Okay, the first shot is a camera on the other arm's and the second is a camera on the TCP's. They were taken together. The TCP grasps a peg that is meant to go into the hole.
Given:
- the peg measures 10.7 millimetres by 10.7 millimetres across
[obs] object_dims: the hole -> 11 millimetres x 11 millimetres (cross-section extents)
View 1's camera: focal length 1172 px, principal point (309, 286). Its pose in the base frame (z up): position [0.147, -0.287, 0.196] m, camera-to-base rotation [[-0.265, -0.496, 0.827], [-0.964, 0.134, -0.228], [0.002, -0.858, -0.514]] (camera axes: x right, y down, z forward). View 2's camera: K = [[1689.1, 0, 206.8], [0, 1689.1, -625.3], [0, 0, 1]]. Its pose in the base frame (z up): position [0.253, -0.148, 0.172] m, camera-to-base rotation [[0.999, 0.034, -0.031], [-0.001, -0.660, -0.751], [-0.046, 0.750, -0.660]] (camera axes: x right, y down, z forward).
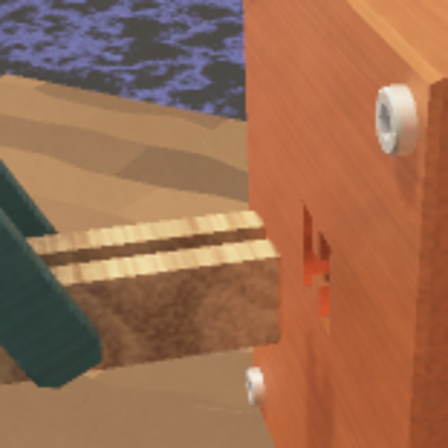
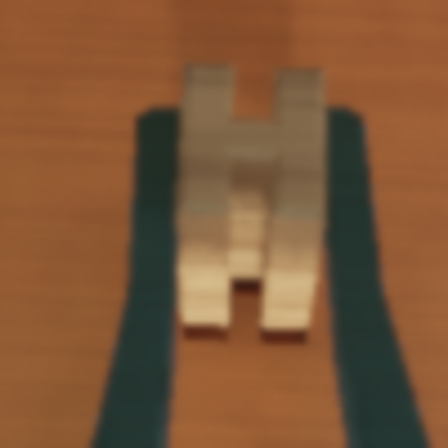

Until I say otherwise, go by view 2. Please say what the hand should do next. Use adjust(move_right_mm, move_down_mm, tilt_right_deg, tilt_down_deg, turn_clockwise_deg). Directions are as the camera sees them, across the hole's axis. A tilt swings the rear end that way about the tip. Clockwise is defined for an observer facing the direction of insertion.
adjust(0.1, 0.1, 0, 0, 0)
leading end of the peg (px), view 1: (271, 274)
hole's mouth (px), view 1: (315, 268)
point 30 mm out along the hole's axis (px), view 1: (38, 305)
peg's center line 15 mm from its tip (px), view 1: (133, 293)
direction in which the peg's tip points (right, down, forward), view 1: [0.96, -0.14, 0.23]
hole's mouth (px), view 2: (246, 274)
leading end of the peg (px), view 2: (246, 259)
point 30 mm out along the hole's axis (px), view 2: (252, 174)
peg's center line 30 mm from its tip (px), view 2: (252, 152)
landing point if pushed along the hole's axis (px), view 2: (245, 273)
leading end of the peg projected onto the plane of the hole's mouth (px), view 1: (315, 268)
